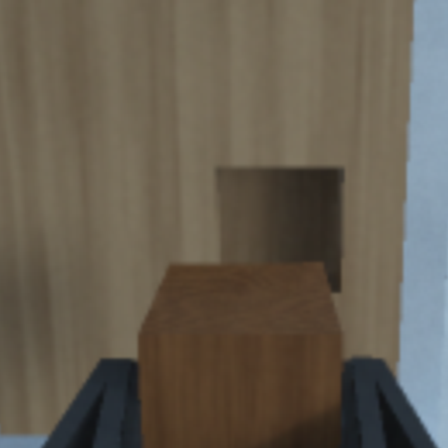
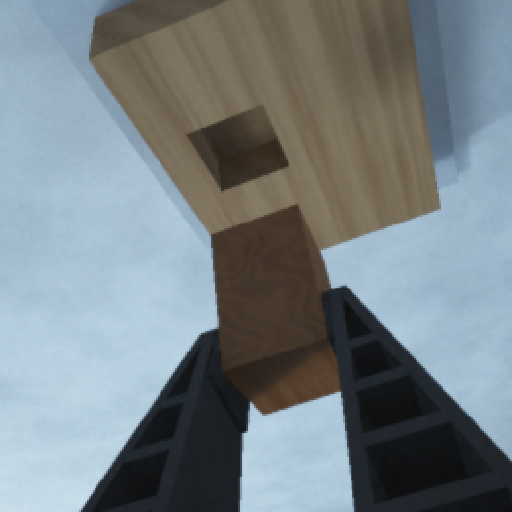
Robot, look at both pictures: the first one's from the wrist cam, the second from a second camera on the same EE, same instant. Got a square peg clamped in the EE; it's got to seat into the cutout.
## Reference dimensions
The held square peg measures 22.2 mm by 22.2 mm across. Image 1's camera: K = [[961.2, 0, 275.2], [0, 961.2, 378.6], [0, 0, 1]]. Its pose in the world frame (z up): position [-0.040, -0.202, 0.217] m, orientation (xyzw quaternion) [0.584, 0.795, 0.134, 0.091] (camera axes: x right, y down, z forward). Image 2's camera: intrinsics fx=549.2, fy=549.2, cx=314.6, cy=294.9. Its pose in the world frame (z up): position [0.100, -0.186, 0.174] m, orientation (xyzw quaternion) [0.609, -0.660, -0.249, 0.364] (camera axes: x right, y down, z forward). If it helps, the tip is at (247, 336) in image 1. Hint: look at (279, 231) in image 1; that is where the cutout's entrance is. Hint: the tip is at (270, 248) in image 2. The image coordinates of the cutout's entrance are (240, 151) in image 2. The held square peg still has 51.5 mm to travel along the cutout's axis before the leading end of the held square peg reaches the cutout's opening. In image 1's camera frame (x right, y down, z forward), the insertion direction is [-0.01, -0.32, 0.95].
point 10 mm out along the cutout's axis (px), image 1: (280, 240)
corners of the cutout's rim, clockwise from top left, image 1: (215, 167), (344, 167), (341, 292), (217, 293)
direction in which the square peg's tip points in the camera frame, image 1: [-0.01, -0.32, 0.95]
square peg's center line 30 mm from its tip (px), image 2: (288, 348)
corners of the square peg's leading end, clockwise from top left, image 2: (210, 235), (297, 203), (324, 261), (246, 287)
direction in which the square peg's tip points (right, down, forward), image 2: [-0.18, -0.77, 0.61]
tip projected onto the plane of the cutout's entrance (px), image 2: (248, 128)
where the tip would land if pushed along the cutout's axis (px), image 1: (251, 264)
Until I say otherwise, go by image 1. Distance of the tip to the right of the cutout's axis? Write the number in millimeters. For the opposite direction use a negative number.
-5.6
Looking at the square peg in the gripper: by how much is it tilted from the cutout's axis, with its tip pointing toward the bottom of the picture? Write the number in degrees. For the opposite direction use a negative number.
0
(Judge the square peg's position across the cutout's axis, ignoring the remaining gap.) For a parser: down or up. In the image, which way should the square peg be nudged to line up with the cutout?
up
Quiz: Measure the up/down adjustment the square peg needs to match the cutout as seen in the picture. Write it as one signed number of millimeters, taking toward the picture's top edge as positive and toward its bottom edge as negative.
+6.7 mm
